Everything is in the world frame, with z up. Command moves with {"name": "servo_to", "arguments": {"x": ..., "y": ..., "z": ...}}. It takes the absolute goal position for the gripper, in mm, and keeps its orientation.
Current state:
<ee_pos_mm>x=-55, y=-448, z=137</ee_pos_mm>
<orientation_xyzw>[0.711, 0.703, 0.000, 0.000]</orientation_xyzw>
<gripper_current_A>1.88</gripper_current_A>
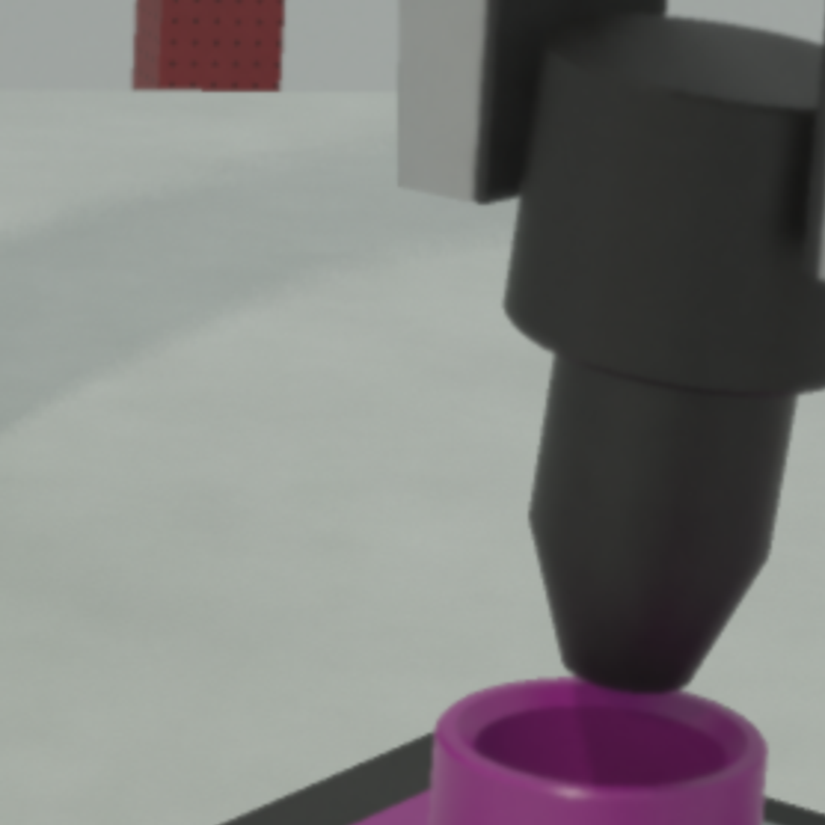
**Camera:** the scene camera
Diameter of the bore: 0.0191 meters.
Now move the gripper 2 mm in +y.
{"name": "servo_to", "arguments": {"x": -55, "y": -446, "z": 137}}

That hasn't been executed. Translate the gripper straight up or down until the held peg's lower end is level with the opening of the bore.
{"name": "servo_to", "arguments": {"x": -55, "y": -448, "z": 132}}
